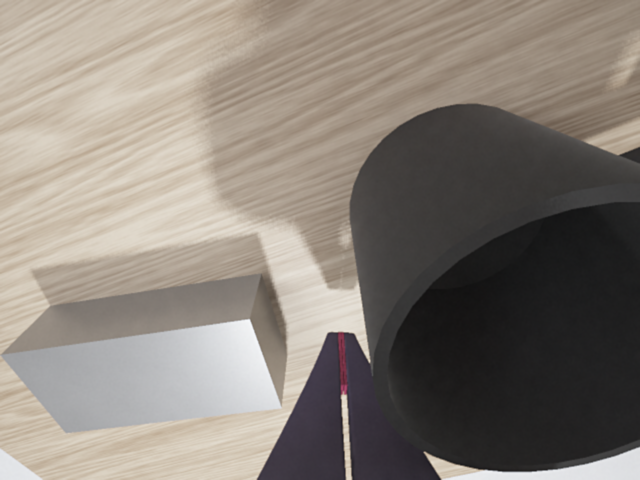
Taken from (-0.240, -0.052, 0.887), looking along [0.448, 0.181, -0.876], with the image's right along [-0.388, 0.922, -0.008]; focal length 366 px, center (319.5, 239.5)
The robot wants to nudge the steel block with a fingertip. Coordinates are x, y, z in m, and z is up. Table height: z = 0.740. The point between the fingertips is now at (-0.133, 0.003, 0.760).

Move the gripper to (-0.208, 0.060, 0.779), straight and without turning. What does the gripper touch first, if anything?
The mug

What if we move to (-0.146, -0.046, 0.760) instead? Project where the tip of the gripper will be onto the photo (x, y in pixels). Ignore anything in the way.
(248, 279)
